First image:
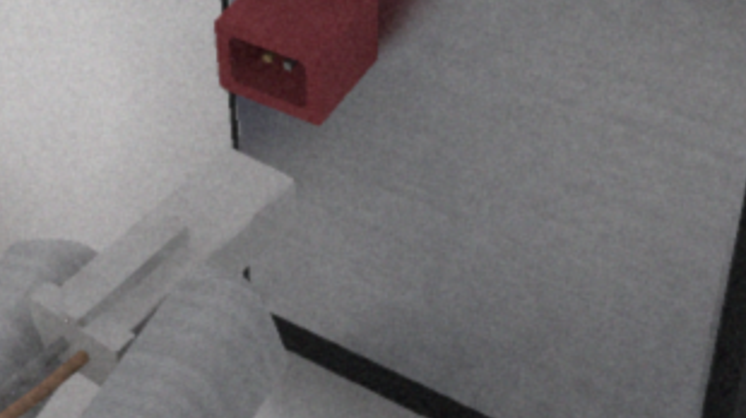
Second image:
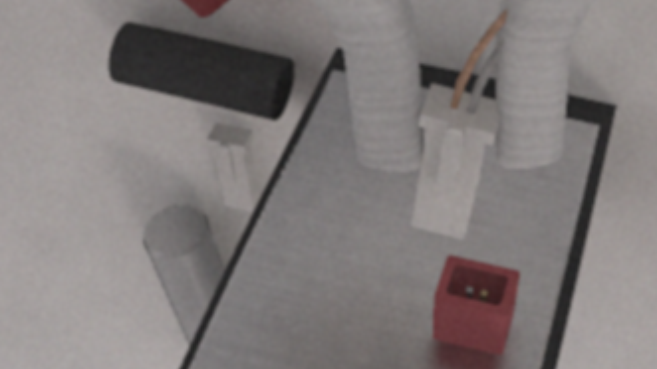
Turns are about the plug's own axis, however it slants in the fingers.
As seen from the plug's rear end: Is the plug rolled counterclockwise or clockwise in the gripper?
Clockwise
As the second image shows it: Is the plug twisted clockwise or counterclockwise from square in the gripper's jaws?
Clockwise
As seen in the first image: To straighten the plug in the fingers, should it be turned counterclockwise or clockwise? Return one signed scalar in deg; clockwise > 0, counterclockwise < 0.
-15
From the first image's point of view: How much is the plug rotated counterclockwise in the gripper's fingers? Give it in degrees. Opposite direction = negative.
-15
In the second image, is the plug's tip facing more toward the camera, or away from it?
Away
